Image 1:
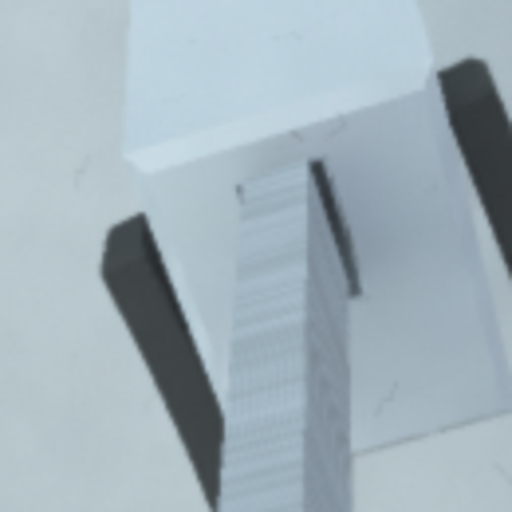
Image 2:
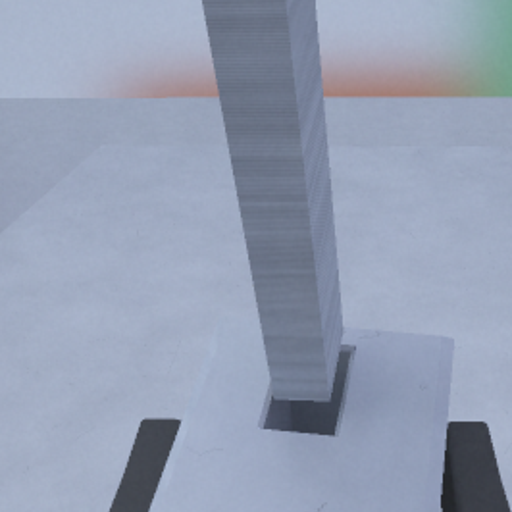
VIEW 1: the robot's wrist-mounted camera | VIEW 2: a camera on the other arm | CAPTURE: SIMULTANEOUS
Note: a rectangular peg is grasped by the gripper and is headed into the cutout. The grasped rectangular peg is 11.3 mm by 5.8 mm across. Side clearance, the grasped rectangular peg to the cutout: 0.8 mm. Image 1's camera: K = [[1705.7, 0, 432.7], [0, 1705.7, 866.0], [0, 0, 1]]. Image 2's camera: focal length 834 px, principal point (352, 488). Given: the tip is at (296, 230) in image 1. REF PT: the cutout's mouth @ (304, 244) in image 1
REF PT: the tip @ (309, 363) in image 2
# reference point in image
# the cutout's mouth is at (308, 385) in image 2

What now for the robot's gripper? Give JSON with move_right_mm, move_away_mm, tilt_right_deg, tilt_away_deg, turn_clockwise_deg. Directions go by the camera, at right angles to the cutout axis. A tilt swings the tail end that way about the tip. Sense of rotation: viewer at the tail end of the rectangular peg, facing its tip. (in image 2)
{"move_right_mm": -0.2, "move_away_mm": -2.0, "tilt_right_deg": 3, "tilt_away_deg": -1, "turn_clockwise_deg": 1}
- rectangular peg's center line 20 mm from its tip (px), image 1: (294, 343)
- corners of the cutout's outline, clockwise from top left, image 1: (241, 187), (323, 162), (364, 297), (286, 320)
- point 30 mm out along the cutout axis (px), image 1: (325, 417)
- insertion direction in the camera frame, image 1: [-0.11, -0.70, 0.71]
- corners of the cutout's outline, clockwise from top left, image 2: (285, 342), (351, 348), (334, 432), (262, 425)
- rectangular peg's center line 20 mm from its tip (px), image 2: (287, 193)
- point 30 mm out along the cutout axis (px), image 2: (294, 108)
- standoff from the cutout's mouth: 0.0013 m
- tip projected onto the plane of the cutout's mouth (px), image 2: (310, 372)
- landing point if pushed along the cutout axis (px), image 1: (295, 223)
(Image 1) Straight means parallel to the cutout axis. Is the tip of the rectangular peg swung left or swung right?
It's swung right.
